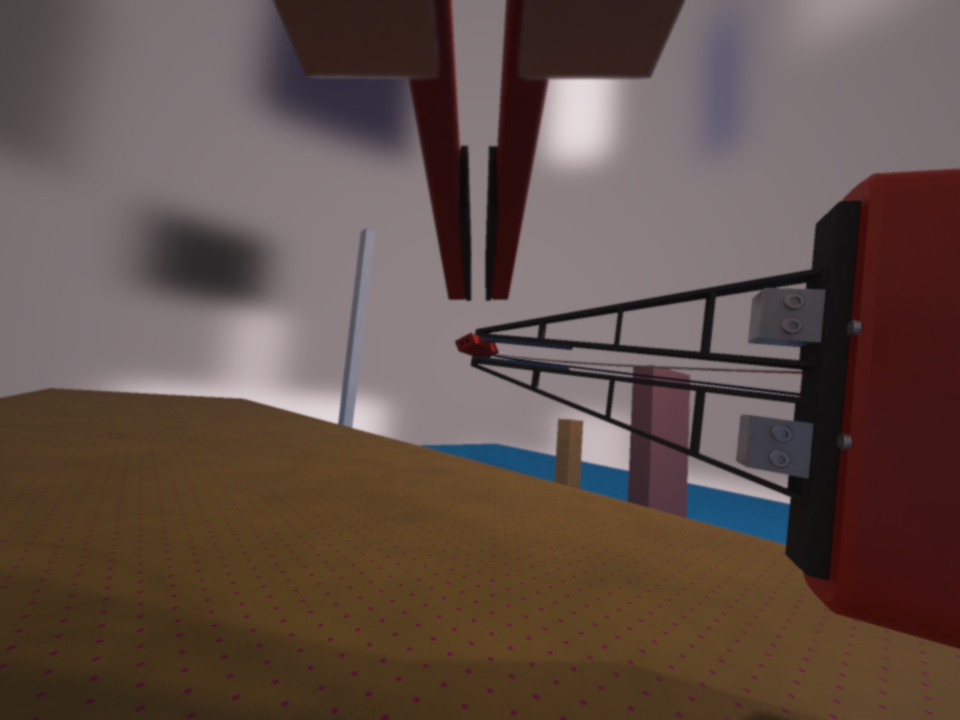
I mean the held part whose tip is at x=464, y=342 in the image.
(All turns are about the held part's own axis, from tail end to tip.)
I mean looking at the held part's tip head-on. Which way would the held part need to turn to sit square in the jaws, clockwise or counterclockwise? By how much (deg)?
32° clockwise
